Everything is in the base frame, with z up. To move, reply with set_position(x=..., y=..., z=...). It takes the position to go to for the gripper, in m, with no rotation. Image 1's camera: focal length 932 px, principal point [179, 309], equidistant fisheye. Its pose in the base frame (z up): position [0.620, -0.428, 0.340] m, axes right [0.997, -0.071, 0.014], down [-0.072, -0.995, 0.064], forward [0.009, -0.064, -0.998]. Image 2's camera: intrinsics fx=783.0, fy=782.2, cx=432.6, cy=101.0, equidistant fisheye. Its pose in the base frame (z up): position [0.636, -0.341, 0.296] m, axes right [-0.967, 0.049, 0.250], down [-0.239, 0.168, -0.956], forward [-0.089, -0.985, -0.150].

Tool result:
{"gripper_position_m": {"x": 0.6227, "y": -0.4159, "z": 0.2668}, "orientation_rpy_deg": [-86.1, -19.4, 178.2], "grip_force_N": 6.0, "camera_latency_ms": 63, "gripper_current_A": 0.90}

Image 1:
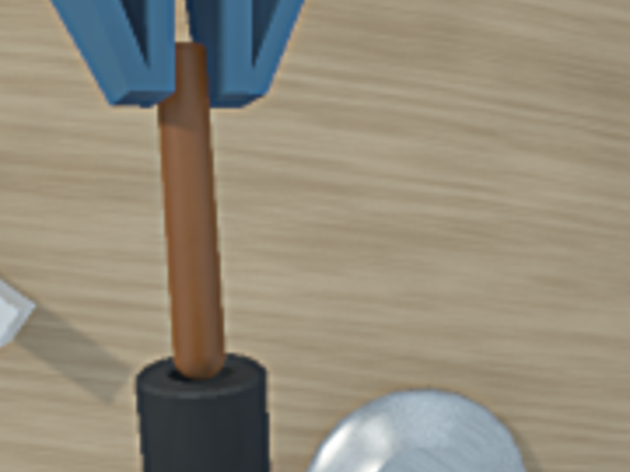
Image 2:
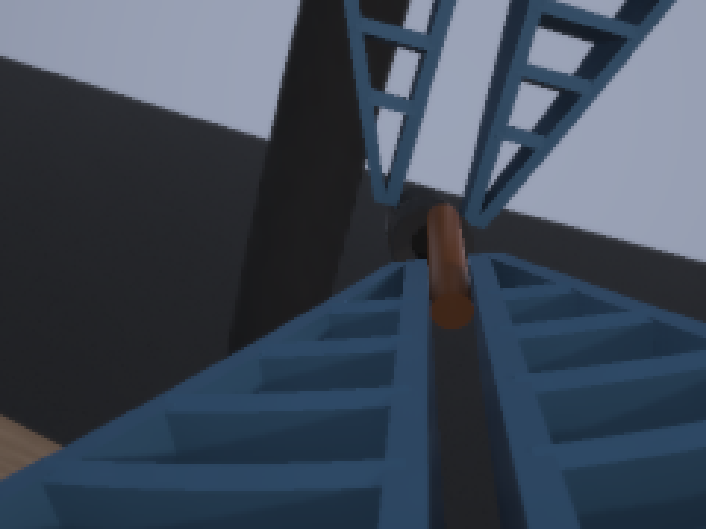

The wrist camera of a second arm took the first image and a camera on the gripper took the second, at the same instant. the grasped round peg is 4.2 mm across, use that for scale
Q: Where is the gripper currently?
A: {"x": 0.6227, "y": -0.4159, "z": 0.2668}
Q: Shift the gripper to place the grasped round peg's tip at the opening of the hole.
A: set_position(x=0.6228, y=-0.4158, z=0.2622)
